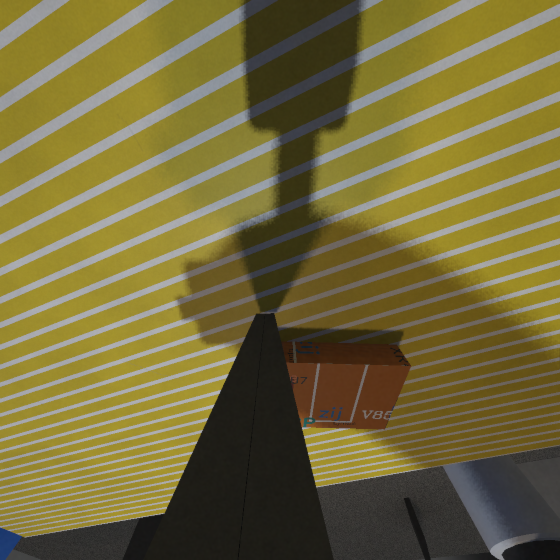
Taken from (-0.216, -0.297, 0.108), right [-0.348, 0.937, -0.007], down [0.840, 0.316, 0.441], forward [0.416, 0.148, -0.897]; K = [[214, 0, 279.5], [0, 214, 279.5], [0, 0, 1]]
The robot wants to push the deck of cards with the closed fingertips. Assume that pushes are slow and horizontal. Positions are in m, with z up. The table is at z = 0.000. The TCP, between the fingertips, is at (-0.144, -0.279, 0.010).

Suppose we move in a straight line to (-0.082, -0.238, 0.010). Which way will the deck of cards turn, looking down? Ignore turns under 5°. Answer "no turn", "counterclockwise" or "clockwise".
counterclockwise

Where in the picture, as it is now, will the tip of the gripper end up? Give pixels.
(292, 404)

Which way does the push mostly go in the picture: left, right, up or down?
down

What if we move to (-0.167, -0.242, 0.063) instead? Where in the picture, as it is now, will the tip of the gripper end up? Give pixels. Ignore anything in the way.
(388, 401)
